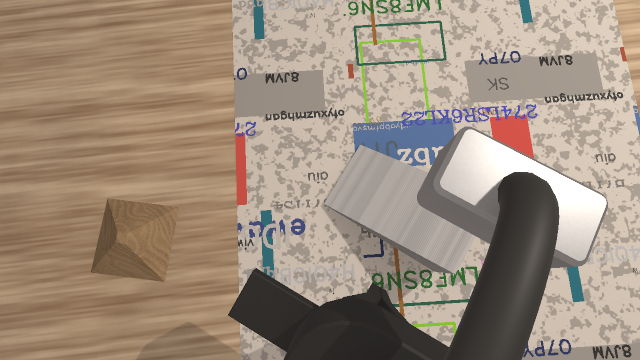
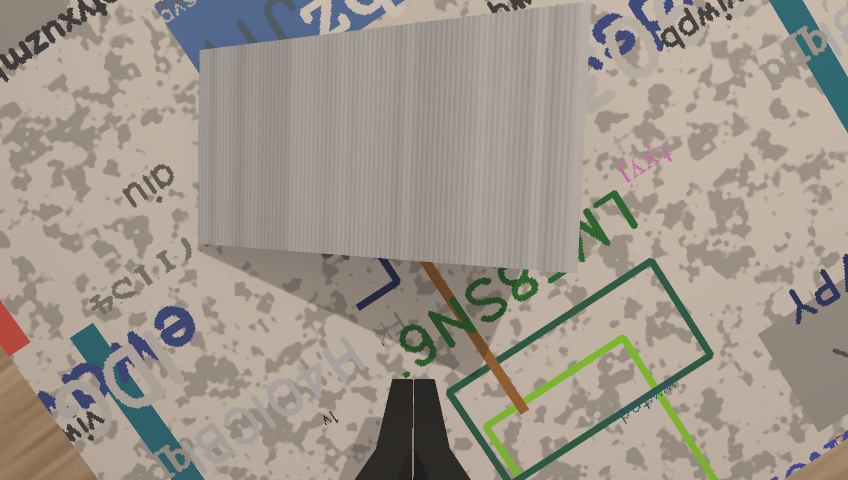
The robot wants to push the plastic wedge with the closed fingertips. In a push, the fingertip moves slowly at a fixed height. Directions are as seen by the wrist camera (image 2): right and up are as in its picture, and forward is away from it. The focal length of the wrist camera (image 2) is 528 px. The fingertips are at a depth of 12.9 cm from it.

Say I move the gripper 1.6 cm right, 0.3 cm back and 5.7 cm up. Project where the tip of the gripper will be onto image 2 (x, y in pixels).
(478, 178)

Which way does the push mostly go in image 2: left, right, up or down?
up

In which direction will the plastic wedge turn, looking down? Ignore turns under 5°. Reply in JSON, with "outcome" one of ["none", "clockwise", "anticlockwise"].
{"outcome": "anticlockwise"}

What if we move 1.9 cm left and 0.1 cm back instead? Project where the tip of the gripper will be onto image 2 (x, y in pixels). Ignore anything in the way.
(336, 412)

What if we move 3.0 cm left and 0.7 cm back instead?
(285, 420)

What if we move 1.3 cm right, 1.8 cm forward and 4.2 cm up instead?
(460, 238)
